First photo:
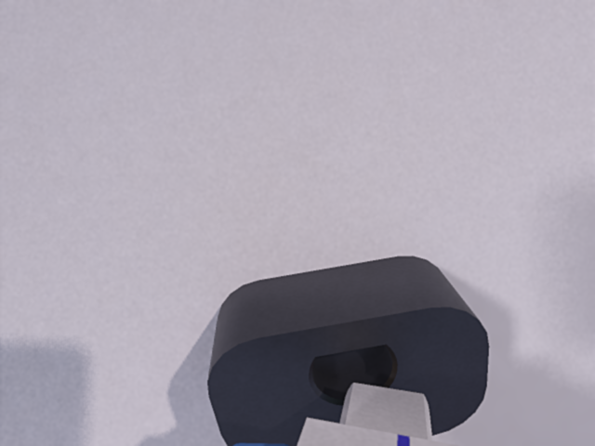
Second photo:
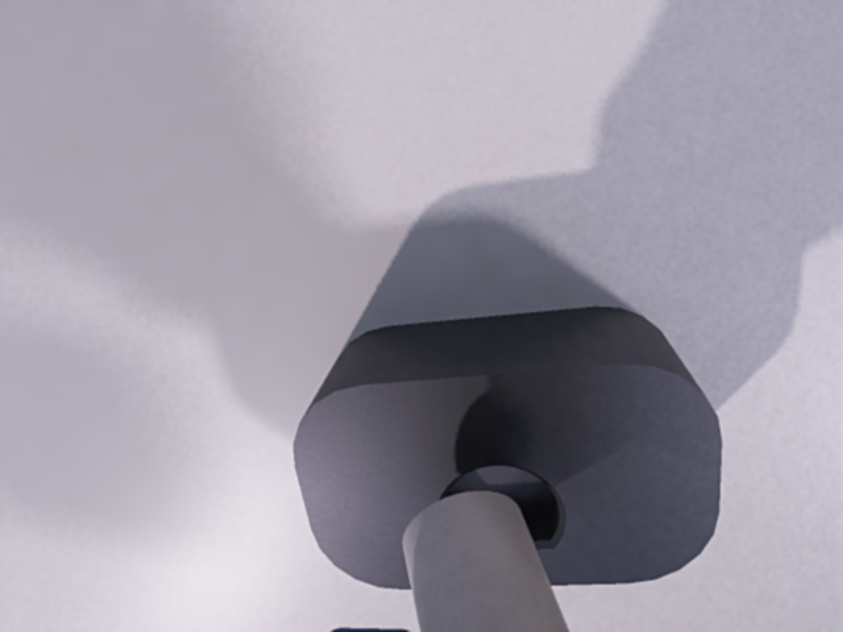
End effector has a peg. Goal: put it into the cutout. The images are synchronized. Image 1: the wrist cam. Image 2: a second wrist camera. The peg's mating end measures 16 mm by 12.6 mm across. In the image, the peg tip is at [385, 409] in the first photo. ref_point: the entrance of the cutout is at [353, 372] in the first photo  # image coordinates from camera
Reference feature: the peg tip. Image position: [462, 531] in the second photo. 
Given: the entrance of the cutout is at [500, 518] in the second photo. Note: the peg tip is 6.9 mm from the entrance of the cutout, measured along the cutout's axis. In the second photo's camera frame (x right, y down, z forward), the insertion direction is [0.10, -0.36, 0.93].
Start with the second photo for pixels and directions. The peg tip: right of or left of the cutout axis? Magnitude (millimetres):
left, 5.1 mm

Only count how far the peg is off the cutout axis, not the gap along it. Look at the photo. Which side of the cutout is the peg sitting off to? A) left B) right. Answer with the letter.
A

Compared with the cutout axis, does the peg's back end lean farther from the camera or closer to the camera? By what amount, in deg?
farther, 14.5°

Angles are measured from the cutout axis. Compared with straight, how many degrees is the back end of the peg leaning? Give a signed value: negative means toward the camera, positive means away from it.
+14.5°

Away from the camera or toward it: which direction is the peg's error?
Toward the camera.

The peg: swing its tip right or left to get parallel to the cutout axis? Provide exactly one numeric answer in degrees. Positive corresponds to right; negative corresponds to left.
18.0

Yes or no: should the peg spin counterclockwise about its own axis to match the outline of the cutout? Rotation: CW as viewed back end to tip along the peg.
yes
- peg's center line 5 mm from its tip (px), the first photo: [385, 426]
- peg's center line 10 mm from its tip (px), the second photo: [484, 604]
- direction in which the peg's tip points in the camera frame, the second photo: [-0.21, -0.57, 0.80]
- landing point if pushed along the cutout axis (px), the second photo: [465, 497]
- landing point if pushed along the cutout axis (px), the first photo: [376, 382]
